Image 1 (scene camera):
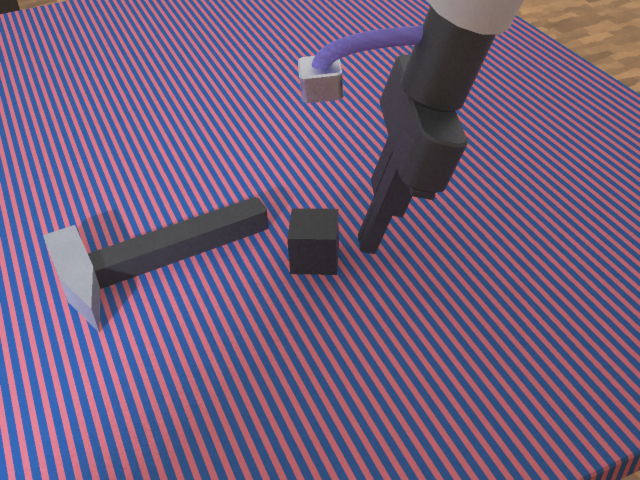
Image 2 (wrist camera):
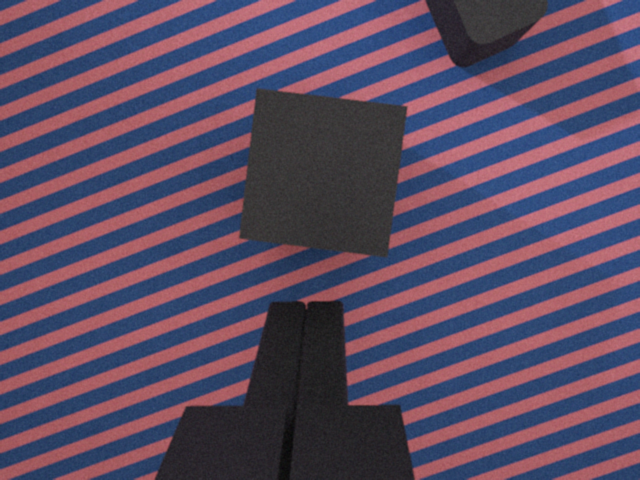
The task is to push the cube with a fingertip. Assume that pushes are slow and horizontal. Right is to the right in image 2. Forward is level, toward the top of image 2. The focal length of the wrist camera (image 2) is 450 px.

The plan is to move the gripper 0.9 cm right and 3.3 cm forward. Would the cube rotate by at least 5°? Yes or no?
Yes

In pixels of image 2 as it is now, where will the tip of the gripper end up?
(334, 223)

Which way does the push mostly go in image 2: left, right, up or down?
up

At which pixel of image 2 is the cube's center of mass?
(324, 179)

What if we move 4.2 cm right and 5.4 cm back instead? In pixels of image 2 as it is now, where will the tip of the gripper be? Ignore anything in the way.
(430, 477)

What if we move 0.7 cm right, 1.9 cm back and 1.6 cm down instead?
(327, 360)

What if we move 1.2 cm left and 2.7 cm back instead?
(273, 397)
